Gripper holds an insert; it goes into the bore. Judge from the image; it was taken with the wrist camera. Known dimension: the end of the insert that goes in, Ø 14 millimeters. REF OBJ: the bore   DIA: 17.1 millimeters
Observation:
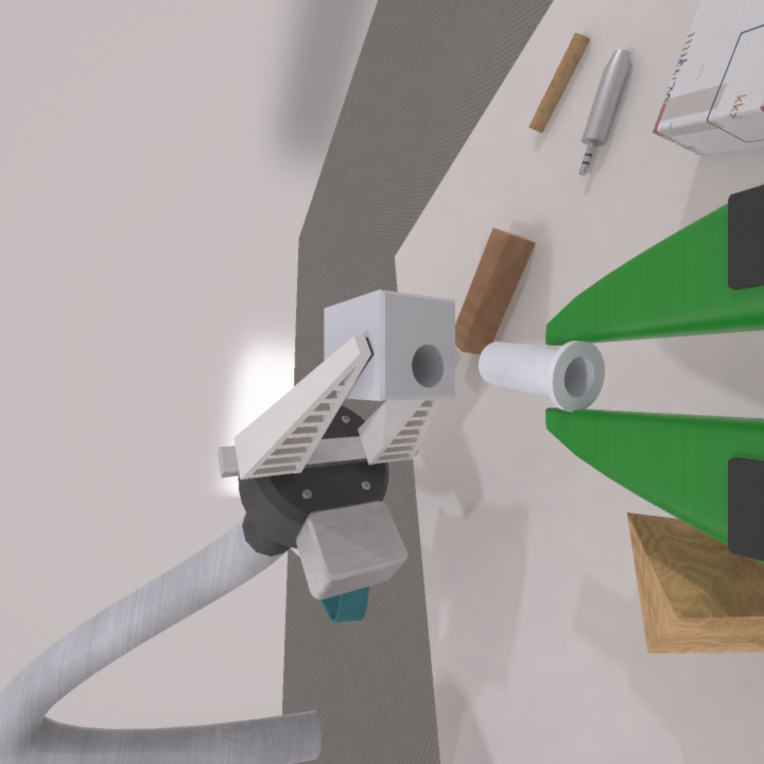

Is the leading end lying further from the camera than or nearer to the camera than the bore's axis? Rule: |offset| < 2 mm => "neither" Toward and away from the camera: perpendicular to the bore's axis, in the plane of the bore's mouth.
further

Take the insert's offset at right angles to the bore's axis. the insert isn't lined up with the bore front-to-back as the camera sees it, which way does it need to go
forward, toward the camera

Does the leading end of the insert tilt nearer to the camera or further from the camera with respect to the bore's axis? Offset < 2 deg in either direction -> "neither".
further

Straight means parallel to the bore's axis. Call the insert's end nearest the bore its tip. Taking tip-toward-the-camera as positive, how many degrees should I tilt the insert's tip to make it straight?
8 degrees

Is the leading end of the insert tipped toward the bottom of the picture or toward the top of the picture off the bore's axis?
up

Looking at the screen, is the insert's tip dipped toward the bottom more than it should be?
No

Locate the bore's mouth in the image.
(429,366)

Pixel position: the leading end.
(495,362)

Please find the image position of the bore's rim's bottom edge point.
(430,387)

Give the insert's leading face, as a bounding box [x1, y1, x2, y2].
[478, 341, 512, 383]

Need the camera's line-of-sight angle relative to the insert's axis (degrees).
40

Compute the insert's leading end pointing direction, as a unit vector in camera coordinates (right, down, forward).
[-0.42, -0.15, 0.90]

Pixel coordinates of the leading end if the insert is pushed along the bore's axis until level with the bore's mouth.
(436,365)
